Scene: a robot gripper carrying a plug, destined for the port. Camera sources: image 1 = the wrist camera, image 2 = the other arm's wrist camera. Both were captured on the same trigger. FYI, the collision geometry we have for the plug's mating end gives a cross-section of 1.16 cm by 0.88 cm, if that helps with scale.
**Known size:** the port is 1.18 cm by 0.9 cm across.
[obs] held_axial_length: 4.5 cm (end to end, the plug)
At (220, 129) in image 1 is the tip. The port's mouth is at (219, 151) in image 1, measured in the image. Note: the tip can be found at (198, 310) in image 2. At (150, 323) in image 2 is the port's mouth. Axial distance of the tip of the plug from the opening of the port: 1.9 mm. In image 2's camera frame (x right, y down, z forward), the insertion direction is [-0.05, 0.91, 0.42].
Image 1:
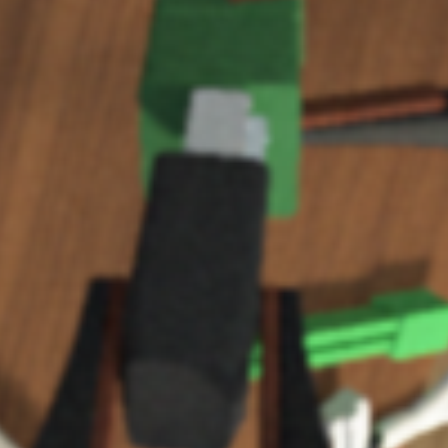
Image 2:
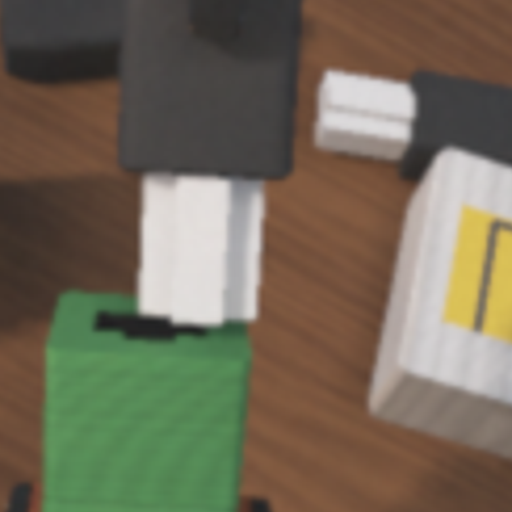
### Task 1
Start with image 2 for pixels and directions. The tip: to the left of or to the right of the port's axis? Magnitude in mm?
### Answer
4.8 mm right

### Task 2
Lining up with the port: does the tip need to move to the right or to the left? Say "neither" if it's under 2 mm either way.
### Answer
left

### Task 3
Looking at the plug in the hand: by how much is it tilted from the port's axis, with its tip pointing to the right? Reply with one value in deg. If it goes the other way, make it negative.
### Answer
1

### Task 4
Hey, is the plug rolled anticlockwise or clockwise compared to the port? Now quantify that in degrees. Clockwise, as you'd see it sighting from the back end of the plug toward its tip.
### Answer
4 degrees clockwise

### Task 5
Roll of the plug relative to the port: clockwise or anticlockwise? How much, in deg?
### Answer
4 degrees clockwise

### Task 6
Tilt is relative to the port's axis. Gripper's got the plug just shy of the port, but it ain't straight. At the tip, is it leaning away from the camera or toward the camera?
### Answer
Toward
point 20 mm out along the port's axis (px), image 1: (210, 259)
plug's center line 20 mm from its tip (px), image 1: (204, 239)
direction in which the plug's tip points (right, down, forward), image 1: [0.12, -0.66, 0.74]
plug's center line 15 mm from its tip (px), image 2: (205, 167)
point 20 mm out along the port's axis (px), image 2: (161, 134)
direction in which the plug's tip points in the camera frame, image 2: [-0.04, 0.92, 0.39]
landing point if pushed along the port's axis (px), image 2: (197, 327)
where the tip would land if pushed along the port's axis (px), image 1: (221, 120)

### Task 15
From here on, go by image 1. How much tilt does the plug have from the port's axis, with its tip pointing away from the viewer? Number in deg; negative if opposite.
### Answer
-1
